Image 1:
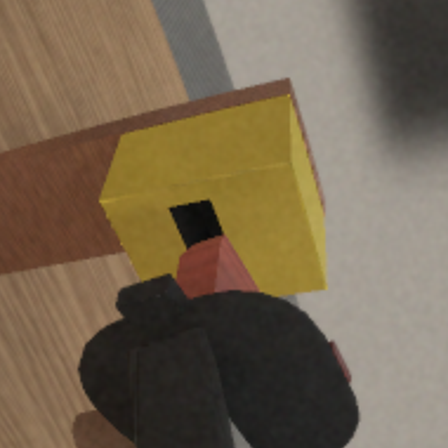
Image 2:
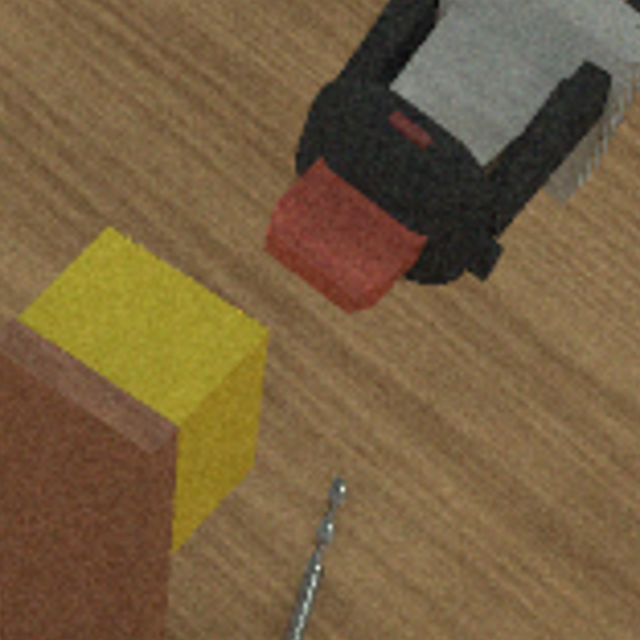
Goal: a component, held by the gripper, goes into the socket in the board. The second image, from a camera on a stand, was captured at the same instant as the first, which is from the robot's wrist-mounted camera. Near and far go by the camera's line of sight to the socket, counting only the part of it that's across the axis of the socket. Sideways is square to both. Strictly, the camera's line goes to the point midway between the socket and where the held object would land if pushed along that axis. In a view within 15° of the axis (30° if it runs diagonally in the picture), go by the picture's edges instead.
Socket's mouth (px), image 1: (208, 250)
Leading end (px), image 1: (234, 277)
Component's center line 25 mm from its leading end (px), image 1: (225, 367)
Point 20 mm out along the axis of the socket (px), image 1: (200, 304)
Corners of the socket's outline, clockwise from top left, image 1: (168, 207), (210, 199), (245, 289), (207, 295)
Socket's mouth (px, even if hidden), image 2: (182, 354)
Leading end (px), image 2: (308, 273)
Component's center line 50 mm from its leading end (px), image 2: (435, 137)
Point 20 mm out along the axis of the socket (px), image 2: (235, 299)
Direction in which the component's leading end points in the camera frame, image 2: [-0.61, 0.70, -0.36]
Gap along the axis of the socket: 27.3 mm
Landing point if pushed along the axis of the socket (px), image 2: (235, 350)
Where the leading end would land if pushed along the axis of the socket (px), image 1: (241, 201)
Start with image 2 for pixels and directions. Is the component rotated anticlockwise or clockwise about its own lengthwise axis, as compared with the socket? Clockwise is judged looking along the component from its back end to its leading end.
Anticlockwise
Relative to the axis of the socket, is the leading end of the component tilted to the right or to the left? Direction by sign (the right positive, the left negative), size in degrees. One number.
0
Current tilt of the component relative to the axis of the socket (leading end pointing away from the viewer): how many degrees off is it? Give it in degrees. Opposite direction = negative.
0
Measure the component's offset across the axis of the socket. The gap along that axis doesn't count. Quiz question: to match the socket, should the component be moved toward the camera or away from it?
Away from it
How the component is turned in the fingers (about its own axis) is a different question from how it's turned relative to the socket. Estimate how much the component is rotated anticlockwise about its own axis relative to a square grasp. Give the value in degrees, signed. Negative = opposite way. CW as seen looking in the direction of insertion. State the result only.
9
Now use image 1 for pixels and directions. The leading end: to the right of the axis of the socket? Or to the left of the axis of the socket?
Right
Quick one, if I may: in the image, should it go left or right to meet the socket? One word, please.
left
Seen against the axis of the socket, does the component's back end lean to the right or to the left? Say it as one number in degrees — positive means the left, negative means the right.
-1
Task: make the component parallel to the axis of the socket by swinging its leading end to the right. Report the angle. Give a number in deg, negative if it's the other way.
1
